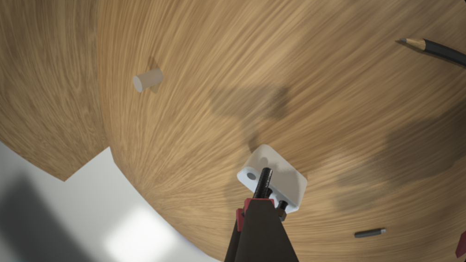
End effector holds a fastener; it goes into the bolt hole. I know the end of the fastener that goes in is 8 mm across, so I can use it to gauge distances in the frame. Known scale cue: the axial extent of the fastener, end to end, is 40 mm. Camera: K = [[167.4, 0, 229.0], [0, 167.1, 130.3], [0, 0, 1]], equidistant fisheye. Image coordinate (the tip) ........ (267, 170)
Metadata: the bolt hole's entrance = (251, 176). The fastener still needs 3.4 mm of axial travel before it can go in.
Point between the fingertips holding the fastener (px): (253, 205)
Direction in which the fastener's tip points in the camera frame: [0.37, -0.57, 0.73]
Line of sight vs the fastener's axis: 50°
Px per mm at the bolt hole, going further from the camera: 0.7
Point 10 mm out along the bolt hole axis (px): (245, 184)
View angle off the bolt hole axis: 55°
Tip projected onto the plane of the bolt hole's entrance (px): (269, 167)
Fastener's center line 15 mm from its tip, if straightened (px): (259, 185)
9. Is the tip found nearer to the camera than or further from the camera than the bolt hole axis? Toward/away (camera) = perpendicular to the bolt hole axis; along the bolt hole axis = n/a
Nearer
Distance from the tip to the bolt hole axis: 24 mm
